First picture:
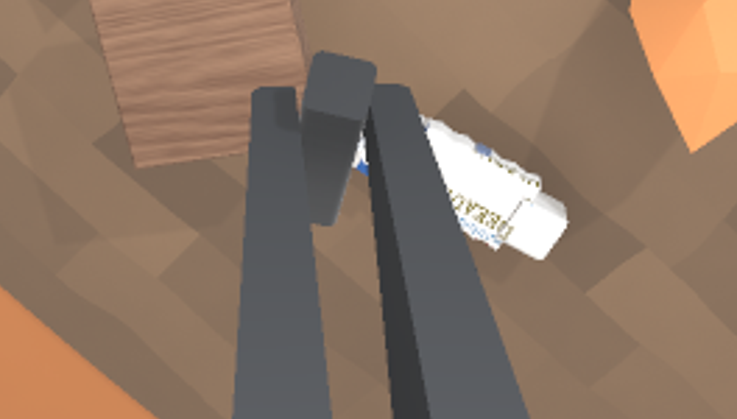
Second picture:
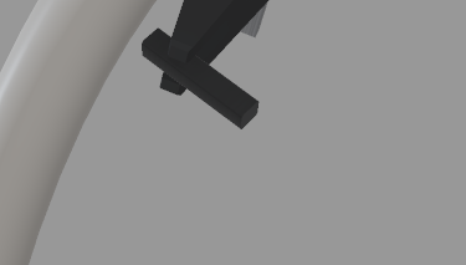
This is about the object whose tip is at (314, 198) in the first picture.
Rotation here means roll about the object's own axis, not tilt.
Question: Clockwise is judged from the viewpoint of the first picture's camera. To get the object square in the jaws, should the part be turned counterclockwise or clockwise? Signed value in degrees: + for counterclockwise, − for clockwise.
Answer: 16
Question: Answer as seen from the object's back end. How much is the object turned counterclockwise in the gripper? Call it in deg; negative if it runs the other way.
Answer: -16
